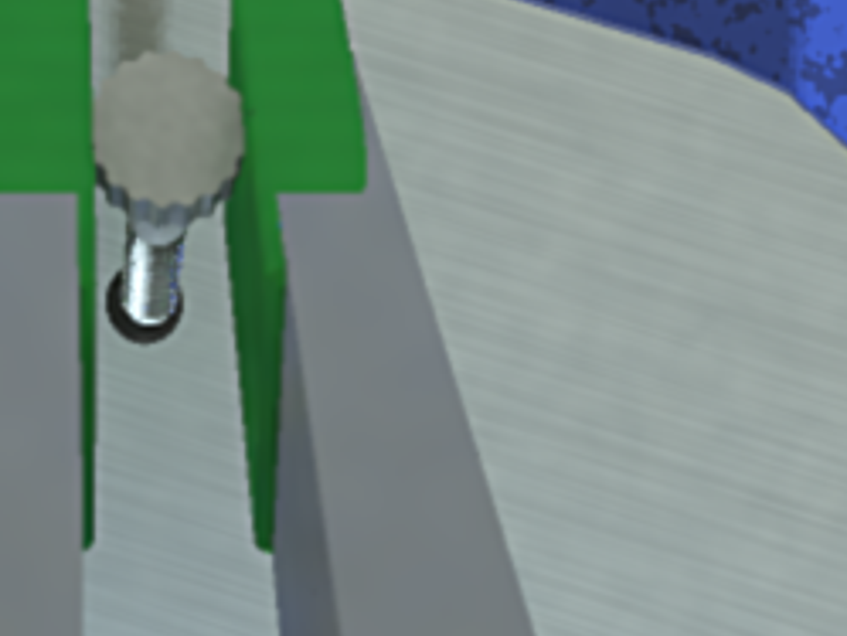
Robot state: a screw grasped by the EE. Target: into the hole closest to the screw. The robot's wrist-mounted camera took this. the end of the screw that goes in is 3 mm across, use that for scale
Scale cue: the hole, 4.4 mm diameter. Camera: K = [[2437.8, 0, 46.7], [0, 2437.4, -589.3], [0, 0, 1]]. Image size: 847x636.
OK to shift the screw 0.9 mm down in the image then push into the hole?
Not yet. Swing the screw's back end 20.3 deg down in the image, pivoting on its tip. Then make that move, and guide it straight in.
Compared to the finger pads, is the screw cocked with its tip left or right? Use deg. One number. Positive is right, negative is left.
0.0
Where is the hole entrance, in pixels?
(144, 302)
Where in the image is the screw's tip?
(149, 296)
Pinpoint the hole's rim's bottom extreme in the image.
(144, 344)
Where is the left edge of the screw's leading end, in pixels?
(120, 296)
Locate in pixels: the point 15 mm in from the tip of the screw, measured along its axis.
(159, 199)
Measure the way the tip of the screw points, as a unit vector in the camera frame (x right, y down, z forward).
[0.00, 0.60, 0.80]
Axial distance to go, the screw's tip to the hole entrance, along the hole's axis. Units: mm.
Can't tell exactly when looking along the axis: about 3 to 19 mm. A look from the side would settle it.
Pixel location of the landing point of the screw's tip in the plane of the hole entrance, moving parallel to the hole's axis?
(142, 286)
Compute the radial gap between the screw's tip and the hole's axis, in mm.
0.9
